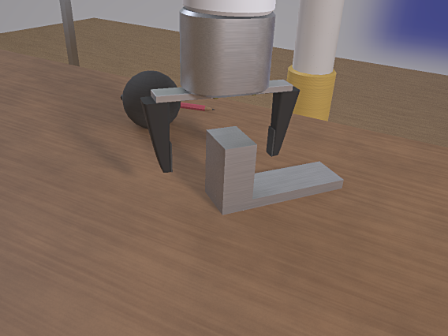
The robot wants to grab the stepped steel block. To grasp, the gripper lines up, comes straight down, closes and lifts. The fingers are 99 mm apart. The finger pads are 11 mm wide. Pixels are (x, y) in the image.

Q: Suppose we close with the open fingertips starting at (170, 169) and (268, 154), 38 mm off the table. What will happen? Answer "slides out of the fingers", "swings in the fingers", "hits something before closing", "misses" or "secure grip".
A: secure grip
